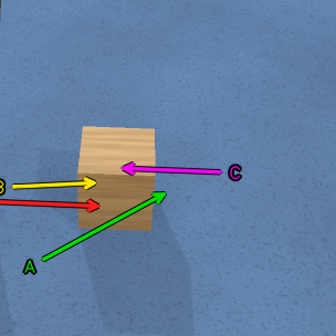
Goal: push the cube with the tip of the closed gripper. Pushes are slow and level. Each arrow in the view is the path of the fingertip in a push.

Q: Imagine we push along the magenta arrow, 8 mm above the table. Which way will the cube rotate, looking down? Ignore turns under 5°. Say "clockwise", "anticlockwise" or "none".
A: anticlockwise
